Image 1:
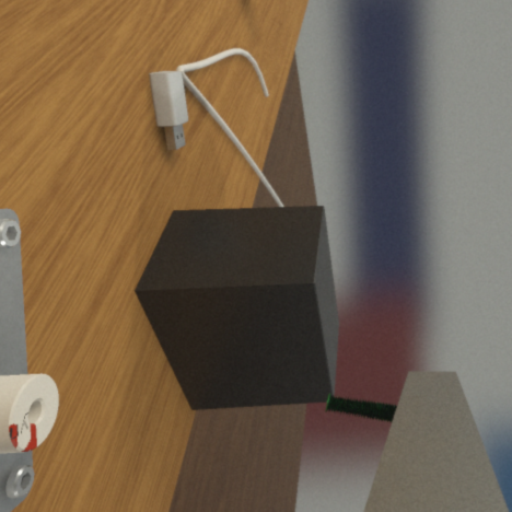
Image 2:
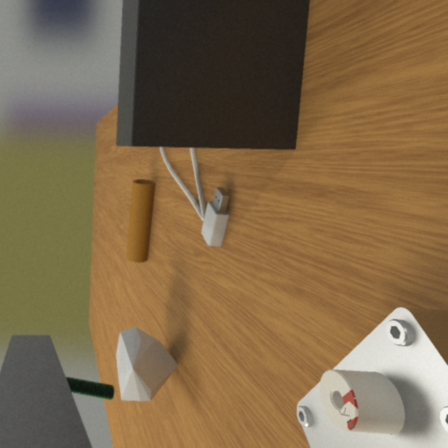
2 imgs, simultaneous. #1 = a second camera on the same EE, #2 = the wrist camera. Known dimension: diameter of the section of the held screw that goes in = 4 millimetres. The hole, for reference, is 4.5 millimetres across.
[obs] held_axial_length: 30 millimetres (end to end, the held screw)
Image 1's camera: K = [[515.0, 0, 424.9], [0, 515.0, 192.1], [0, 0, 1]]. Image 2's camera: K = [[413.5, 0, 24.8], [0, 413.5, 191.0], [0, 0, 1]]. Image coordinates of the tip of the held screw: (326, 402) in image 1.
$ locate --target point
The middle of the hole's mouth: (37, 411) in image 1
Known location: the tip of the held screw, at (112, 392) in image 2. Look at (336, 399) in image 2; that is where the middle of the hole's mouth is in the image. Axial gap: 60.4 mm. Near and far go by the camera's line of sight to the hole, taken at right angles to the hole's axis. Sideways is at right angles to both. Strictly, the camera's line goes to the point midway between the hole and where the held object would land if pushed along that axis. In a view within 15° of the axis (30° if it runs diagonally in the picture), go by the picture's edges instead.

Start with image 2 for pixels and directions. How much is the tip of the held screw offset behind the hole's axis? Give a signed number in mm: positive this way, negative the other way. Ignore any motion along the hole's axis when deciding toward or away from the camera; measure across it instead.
-1.6

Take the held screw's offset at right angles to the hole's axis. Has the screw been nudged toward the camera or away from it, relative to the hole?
Toward it

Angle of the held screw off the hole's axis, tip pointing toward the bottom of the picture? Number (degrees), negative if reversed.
6

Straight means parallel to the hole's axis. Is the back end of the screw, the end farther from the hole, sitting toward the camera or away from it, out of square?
Toward the camera

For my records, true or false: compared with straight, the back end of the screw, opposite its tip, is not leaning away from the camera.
True

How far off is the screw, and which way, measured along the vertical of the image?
1.9 mm toward the bottom

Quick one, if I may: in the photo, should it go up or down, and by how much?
Up, 1.9 mm

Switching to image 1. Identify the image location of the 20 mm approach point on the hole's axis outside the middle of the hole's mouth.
(136, 405)

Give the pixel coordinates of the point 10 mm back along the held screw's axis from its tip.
(373, 410)

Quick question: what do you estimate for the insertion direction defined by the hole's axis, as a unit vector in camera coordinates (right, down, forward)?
[-1.00, 0.03, -0.07]

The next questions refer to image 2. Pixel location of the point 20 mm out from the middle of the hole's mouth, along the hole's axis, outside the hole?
(259, 394)

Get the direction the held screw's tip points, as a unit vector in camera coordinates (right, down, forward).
[0.98, 0.21, 0.07]

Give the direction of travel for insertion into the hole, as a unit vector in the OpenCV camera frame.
[1.00, 0.03, -0.07]

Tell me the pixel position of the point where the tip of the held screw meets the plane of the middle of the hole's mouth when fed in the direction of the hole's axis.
(342, 407)

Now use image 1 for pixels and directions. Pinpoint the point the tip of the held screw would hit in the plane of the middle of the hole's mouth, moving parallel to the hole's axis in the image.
(29, 420)

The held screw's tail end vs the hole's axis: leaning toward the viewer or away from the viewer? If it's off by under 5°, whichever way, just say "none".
Away
